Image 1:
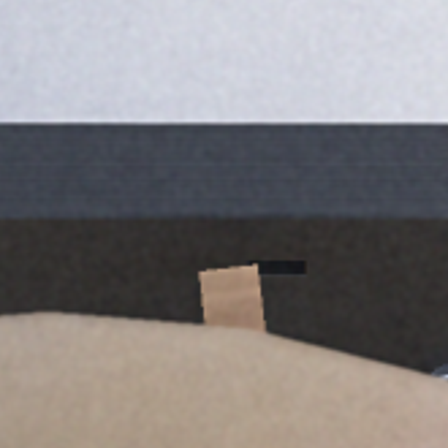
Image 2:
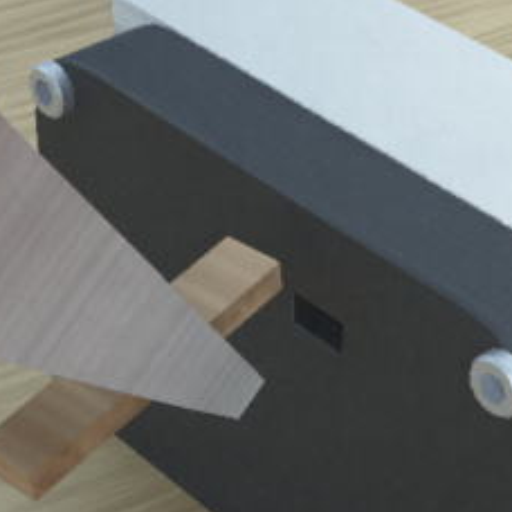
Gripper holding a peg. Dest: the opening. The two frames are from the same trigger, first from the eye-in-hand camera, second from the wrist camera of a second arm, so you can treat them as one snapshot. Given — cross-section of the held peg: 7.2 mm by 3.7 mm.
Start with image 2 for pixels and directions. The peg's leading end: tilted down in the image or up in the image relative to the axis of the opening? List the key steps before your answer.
Leading end at [254, 262]
30 mm back along its center line: [54, 431]
If it were straight, that would be at [23, 381]
The difference has a component of 59.0 px down in the image
At about 10.34 px/mm, that's 59.0 / 10.34 = 5.7 mm
Its tail end leans asin(5.7 / 30) = 11° that way, so its leading end points up in the image
=> up
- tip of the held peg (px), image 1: [229, 272]
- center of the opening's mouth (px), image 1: [276, 268]
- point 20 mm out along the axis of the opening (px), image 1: [274, 413]
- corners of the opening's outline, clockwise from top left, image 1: [246, 261], [305, 261], [305, 274], [248, 274]
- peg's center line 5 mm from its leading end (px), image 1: [233, 311]
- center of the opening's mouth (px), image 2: [316, 323]
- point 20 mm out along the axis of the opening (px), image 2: [173, 402]
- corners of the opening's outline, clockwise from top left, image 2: [293, 292], [342, 325], [340, 354], [292, 321]
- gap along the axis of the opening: 4.1 mm
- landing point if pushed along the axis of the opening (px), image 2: [283, 247]
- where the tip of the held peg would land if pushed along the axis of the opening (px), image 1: [230, 243]
